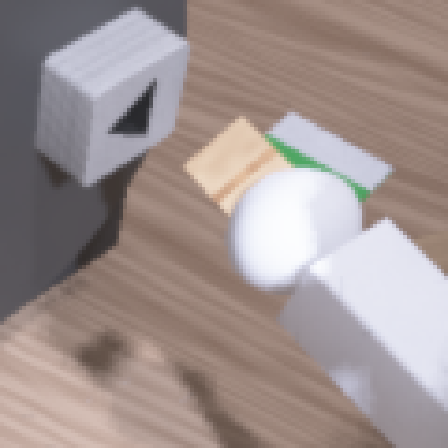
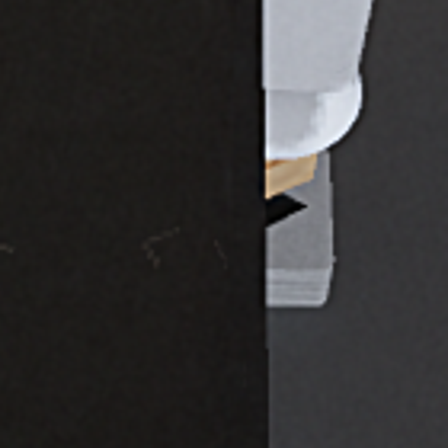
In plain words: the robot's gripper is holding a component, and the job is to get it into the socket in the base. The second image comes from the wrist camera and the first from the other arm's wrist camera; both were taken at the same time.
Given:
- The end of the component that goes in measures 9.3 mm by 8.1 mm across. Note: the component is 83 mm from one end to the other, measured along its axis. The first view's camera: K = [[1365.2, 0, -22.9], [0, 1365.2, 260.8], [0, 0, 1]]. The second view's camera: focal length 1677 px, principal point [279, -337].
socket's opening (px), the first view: [136, 115]
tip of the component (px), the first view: [213, 148]
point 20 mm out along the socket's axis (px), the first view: [256, 202]
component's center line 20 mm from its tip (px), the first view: [328, 266]
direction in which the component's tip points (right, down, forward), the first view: [-0.60, -0.71, 0.37]
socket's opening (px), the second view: [258, 205]
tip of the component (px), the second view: [264, 177]
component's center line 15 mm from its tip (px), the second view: [280, 83]
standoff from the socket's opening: 12.3 mm
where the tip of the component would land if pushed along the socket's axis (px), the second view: [257, 230]
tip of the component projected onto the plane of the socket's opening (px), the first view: [140, 96]

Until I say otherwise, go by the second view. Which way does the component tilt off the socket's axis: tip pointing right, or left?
left

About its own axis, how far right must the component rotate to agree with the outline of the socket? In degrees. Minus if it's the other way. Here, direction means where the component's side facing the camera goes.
+1

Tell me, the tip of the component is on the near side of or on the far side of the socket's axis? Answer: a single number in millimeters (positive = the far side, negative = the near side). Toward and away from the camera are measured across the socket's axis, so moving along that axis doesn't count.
-3.1

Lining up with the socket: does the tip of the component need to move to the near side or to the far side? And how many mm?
3.1 mm to the far side

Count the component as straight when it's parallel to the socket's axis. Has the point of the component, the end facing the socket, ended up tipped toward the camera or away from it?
Toward the camera

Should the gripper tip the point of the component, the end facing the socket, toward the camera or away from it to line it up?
Away from it

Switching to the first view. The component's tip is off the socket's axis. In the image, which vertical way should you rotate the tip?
Down

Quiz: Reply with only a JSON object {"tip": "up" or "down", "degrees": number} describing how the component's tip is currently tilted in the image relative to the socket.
{"tip": "up", "degrees": 10}
